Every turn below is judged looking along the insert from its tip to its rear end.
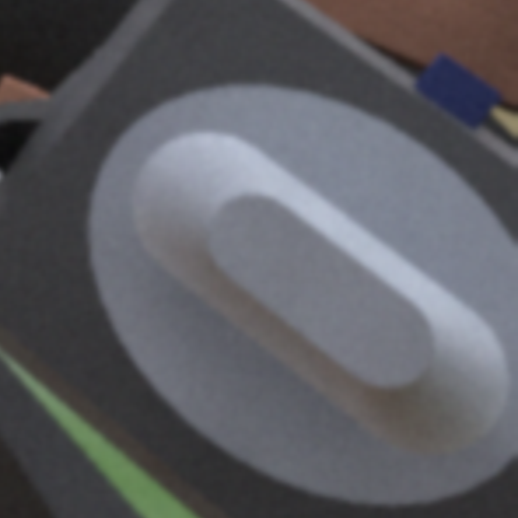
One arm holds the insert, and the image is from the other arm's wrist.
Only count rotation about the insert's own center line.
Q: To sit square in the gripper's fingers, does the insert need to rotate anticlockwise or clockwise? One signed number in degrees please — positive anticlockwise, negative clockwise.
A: 15
